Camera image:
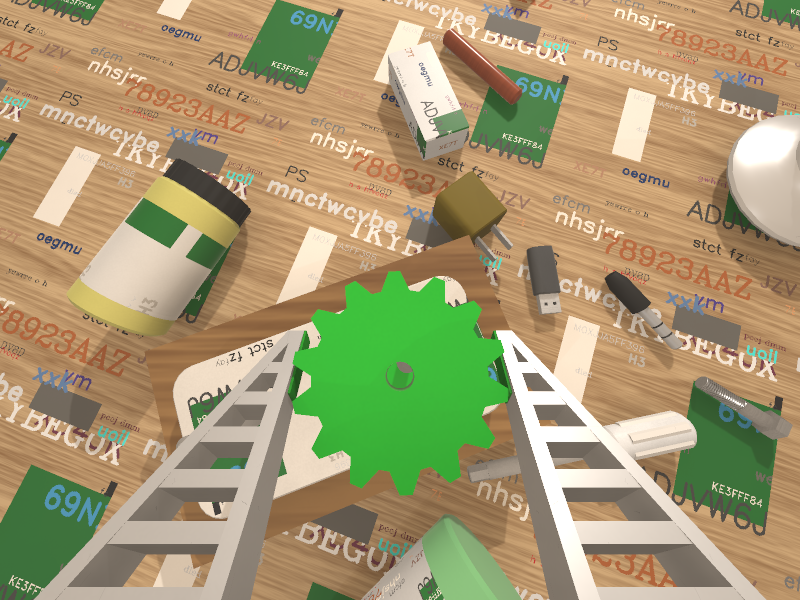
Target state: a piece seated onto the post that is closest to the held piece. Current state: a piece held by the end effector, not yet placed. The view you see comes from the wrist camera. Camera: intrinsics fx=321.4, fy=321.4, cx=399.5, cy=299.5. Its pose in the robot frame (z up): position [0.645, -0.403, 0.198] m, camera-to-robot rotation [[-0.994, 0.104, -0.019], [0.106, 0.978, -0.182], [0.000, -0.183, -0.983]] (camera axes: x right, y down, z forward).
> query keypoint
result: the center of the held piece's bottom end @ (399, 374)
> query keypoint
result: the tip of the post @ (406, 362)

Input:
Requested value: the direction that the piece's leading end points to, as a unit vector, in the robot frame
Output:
[0.00, 0.00, -1.00]
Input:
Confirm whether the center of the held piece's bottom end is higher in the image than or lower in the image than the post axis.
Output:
lower
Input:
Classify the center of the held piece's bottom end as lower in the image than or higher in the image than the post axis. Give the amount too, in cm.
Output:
lower, 0.3 cm
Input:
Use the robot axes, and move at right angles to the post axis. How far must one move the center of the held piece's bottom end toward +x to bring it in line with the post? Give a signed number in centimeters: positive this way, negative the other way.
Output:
-0.2
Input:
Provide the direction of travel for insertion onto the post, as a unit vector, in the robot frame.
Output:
[0.00, 0.00, -1.00]
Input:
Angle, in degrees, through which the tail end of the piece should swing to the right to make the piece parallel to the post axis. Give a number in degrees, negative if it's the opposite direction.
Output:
0.0
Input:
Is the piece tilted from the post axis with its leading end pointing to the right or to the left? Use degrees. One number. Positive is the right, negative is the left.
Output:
0.0
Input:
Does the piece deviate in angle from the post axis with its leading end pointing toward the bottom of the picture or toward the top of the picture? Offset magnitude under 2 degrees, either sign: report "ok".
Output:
ok
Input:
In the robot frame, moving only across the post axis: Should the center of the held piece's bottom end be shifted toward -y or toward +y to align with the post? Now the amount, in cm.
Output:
-y, 0.3 cm
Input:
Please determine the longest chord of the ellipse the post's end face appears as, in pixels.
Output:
11 px
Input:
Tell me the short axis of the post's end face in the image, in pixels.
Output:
11 px
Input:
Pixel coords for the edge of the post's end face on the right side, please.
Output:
(412, 362)
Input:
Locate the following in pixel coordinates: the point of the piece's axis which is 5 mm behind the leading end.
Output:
(399, 375)
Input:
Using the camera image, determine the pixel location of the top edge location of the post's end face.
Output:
(406, 357)
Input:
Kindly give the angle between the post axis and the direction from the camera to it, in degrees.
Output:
1.3 degrees
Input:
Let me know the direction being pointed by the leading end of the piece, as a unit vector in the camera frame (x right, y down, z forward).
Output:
[0.00, 0.18, 0.98]
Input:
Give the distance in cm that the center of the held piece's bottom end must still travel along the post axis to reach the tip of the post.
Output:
Hard to tell from nearly end-on: probably 0 to 0.8 cm. A look from the side would settle it.
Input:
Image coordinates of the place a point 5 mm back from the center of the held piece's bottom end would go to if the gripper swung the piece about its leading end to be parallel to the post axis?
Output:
(399, 375)
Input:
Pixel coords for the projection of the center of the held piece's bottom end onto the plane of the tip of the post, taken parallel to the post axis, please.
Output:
(399, 374)
